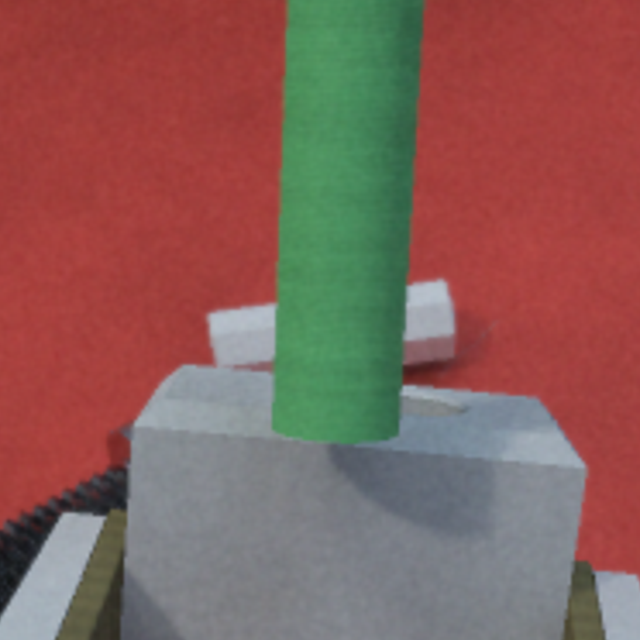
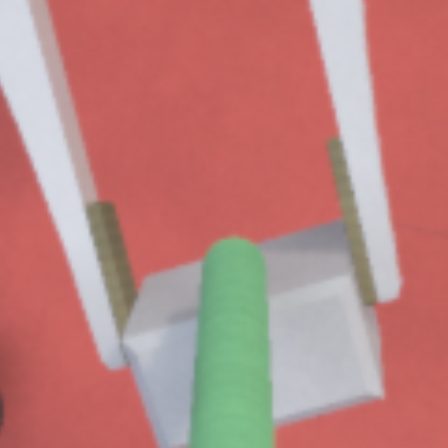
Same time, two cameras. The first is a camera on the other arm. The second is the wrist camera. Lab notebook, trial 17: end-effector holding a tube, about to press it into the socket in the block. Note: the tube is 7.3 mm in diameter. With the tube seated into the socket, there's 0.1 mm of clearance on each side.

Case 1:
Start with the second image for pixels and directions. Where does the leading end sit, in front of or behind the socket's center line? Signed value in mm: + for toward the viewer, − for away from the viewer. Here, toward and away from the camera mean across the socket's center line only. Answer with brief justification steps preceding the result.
The second image: leading end at [234, 269], socket at [227, 380]
The first image: leading end at [335, 430], socket at [407, 402]
Let g be the gap along the axis, d the offset away from the second image's camera, and s the offset to the right in the second image
s ≈ -1.7 mm
In the second image it looks -12.3 mm out along the axis: 0.34 g + 0.94 d + 0.01 s = -12.3
In the first image it looks -2.0 mm out along the axis: 0.98 g + 0.17 d + 0.08 s = -2.0
Solving: g = 0.4 mm, d = -13.2 mm
Final answer: +13.2

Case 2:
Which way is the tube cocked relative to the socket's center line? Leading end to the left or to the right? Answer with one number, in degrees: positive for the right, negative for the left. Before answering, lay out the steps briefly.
Leading end at [234, 269]
50 mm back along its center line: [231, 435]
If it were straight, that would be at [201, 430]
The difference has a component of 30.8 px to the right
At about 11.65 px/mm, that's 30.8 / 11.65 = 2.6 mm
Its rear end leans asin(2.6 / 50) = 3° that way, so its leading end points to the left
Final answer: -3

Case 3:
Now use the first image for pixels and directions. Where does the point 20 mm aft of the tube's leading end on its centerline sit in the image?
[352, 65]

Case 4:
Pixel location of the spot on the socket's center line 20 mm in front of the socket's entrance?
[442, 84]

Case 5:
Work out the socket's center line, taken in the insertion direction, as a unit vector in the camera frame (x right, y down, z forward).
[-0.09, 0.96, 0.27]

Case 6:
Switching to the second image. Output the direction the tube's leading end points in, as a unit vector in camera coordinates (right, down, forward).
[0.01, -0.49, 0.87]

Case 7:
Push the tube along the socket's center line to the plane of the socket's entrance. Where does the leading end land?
[234, 268]

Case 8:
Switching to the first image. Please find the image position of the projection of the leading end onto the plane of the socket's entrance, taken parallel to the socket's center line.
[334, 436]

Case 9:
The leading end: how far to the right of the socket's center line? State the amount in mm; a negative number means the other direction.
-4.2

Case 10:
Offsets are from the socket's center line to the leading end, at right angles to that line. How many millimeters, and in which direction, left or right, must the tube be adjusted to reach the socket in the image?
4.2 mm, right
